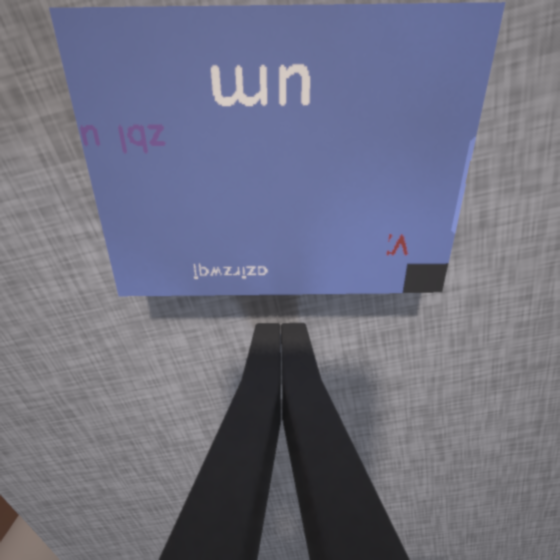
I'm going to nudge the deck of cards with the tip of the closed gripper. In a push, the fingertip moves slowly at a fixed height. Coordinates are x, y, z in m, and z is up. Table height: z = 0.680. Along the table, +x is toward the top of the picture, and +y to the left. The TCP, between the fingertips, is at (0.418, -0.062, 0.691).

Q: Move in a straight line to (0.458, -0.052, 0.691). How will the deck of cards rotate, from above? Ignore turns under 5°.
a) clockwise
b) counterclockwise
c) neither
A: a

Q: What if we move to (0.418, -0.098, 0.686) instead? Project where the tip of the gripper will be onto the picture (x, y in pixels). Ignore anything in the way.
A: (384, 334)
